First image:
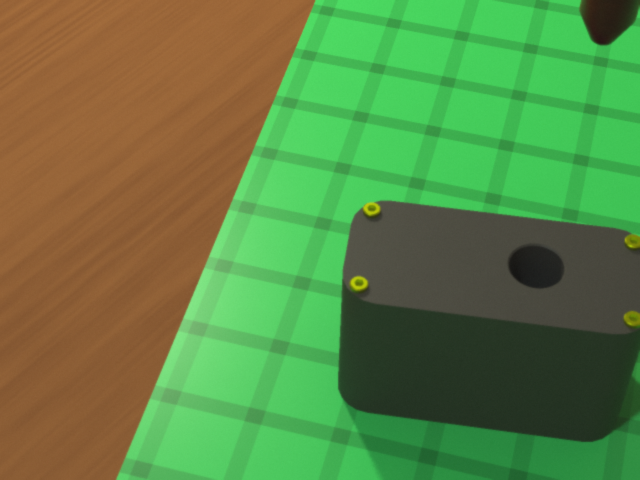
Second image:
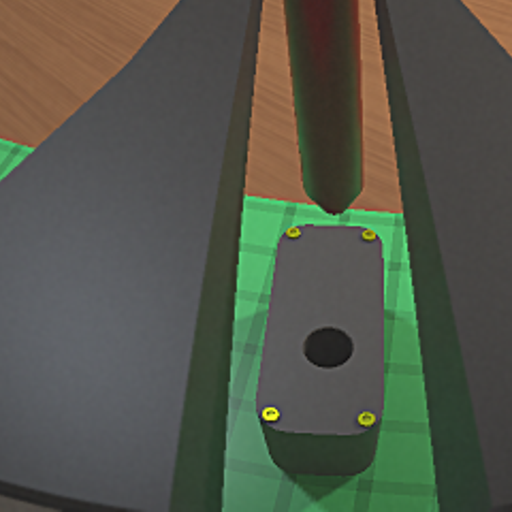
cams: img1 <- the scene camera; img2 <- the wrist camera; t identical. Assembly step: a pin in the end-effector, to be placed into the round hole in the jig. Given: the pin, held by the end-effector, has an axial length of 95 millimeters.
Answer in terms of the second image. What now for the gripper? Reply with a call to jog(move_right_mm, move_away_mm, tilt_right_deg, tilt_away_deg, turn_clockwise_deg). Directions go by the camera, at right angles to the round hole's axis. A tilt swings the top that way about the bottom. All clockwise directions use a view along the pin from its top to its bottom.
jog(-2.3, 4.6, 2, 0, 0)
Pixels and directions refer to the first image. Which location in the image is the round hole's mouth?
(536, 265)
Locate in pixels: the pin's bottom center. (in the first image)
(602, 36)
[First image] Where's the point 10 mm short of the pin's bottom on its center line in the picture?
(609, 6)
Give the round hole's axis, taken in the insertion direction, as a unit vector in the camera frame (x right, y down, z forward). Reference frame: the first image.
[-0.02, 0.65, 0.76]
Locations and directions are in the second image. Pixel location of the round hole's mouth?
(328, 347)
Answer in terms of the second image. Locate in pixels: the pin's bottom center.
(335, 205)
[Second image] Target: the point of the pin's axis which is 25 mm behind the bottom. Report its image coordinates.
(329, 131)
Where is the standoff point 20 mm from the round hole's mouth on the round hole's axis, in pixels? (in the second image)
(327, 320)
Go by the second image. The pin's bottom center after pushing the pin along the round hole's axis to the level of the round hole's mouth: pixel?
(335, 358)
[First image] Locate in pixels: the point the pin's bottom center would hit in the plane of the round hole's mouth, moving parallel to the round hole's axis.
(552, 261)
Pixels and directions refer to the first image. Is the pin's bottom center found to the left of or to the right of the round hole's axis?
right
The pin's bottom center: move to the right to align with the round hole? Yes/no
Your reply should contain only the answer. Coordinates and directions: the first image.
no
